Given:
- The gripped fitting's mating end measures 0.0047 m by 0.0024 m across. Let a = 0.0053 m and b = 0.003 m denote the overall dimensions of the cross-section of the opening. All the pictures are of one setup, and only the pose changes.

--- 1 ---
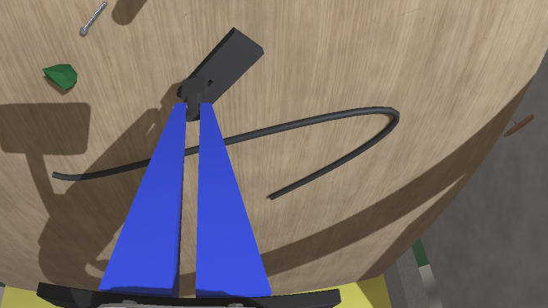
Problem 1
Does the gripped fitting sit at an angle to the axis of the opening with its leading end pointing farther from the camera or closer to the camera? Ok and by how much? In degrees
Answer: Closer, 2 deg

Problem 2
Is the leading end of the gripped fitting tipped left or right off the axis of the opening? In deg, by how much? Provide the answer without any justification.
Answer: Right, 1 deg

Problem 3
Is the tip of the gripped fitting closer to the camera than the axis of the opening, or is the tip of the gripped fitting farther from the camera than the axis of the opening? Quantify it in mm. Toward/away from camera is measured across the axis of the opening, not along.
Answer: Closer, 6.4 mm

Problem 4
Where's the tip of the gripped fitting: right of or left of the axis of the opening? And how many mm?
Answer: Left, 9.1 mm
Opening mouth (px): [209, 83]
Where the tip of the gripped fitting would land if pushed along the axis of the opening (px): [195, 75]
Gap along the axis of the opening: 0.2 mm

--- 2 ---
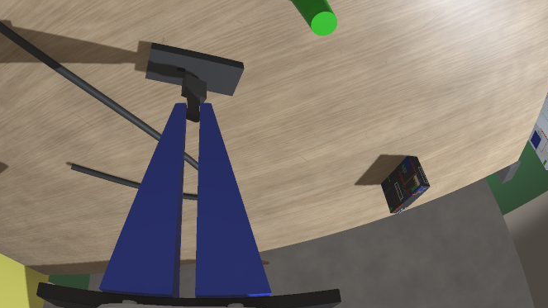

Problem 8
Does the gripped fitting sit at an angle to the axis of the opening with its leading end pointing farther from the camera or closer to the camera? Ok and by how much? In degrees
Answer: 0 deg

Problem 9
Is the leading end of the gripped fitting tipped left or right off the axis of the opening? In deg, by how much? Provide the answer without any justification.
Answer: 0 deg

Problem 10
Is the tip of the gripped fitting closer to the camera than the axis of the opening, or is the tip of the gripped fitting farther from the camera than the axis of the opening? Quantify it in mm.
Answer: Farther, 2.8 mm

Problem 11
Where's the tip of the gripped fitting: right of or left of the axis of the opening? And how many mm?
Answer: Right, 9.1 mm
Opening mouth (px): [181, 69]
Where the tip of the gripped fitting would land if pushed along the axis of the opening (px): [195, 74]
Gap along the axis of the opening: 1.7 mm

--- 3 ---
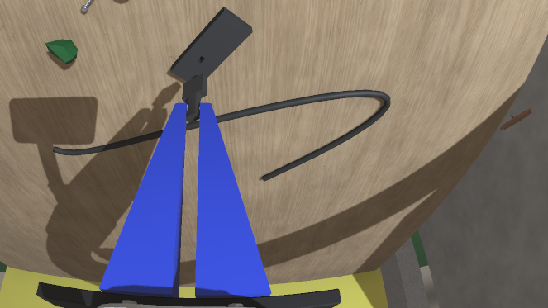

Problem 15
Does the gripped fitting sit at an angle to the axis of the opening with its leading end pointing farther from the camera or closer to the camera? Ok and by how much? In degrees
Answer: 0 deg

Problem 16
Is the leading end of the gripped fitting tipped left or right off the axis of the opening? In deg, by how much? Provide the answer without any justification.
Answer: 0 deg

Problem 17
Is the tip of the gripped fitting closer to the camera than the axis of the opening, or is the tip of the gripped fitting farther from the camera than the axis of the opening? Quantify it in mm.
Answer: Closer, 0.5 mm

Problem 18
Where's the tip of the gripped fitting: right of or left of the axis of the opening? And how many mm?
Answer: Left, 2.7 mm
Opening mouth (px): [200, 59]
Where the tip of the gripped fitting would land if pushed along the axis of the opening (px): [197, 58]
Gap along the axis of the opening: 19.4 mm
